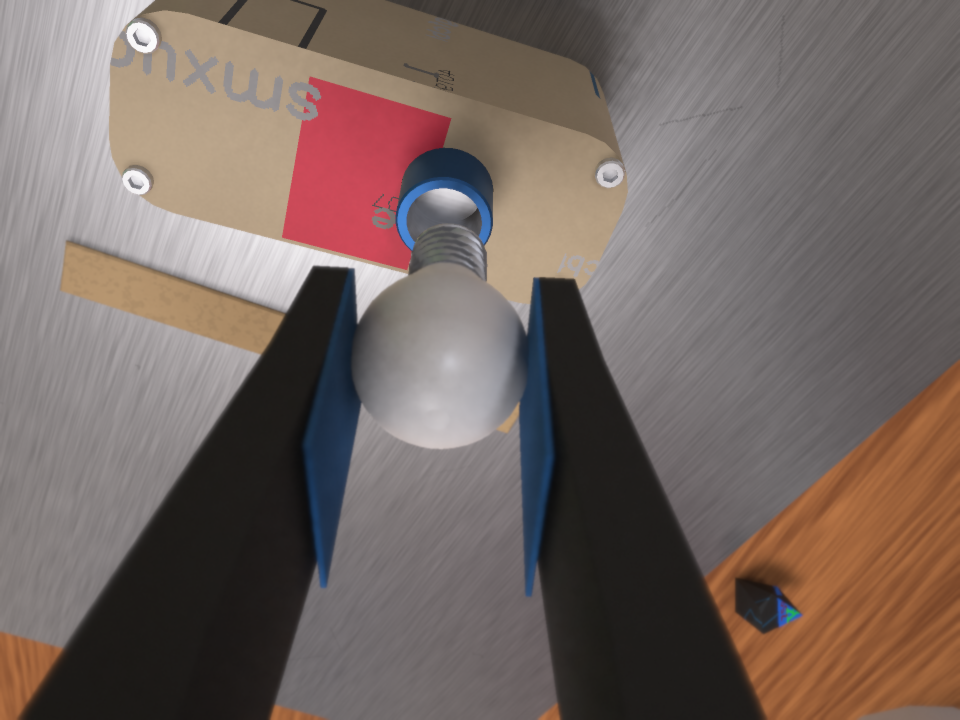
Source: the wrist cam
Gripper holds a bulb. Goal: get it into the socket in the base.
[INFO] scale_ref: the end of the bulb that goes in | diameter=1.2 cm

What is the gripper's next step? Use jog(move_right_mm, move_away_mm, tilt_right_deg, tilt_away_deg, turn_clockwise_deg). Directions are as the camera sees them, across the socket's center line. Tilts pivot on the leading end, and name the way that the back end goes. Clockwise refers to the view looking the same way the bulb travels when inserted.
jog(-1.3, 3.7, 0, 0, 0)
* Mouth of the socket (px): [444, 222]
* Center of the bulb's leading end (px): [449, 254]
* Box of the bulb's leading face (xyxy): [412, 222, 485, 285]
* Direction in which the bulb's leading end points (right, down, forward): [0.01, -0.63, 0.78]
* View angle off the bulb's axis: 31°
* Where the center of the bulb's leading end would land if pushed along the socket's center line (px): [453, 204]
